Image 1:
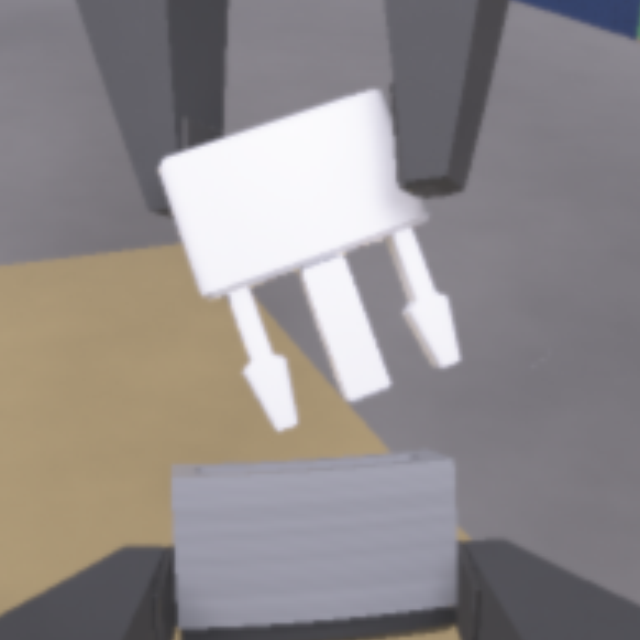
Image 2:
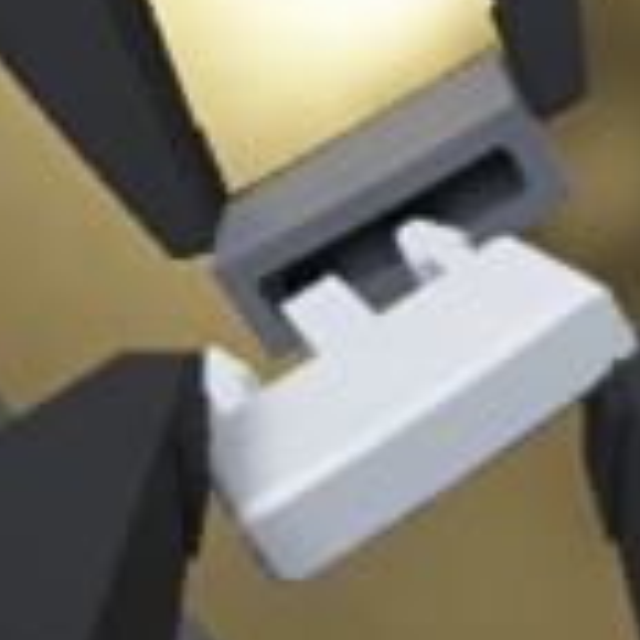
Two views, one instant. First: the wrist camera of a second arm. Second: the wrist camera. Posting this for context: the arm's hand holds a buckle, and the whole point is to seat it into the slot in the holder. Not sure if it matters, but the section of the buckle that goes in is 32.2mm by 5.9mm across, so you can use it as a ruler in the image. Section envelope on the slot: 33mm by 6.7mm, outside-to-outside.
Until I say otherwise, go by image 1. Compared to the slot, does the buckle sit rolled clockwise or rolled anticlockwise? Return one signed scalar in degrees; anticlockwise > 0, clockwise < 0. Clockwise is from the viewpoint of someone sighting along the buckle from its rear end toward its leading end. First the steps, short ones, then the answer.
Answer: Across its leading end, its midline runs from (275, 429) to (455, 359)
Matched to the slot, that would run from (276, 429) to (454, 359)
So it's rolled about 2° clockwise
=> -2
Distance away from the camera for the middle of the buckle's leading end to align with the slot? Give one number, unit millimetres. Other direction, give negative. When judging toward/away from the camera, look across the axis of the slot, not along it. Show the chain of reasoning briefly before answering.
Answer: Image 1: leading end at (367, 394), slot at (308, 465)
Image 2: leading end at (320, 311), slot at (392, 237)
Let g be the gap along the axis, d the offset away from image 1's camera, and s the offset to the right in image 1
s ≈ 9.1 mm
In image 1 it looks 10.1 mm out along the axis: 0.99 g + 0.14 d = 10.1
In image 2 it looks 7.6 mm out along the axis: 0.38 g + 0.88 d + 0.28 s = 7.6
Solving: g = 10.0 mm, d = 1.4 mm
=> -1.4
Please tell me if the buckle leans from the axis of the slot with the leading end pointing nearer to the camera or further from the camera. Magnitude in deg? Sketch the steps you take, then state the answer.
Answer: If it were straight, the buckle would be seen about 87° from end-on
It's seen about 83° from end-on
Its rear end leans 87 - 83 = 4° nearer to the camera, so its leading end points further from the camera
=> Further, 4°
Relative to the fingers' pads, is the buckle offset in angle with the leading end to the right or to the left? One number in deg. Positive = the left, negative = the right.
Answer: -15
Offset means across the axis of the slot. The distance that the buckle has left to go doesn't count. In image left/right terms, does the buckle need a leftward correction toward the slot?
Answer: Yes
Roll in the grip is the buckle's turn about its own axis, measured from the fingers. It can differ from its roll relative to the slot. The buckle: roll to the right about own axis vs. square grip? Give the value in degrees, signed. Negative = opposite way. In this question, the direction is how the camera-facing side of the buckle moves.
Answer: +29
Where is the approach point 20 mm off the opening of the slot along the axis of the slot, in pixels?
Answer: (302, 331)
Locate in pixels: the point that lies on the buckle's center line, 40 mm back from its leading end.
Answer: (276, 144)
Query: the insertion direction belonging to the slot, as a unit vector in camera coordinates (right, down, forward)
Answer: [0.04, 0.97, -0.26]
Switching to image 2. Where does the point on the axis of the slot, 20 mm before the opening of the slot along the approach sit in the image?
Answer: (397, 311)
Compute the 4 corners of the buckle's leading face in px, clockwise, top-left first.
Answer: (191, 360), (418, 217), (444, 260), (220, 402)
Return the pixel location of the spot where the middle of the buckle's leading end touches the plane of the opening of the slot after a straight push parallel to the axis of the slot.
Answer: (321, 275)
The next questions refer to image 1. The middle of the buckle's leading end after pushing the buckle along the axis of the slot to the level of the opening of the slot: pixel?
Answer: (370, 460)
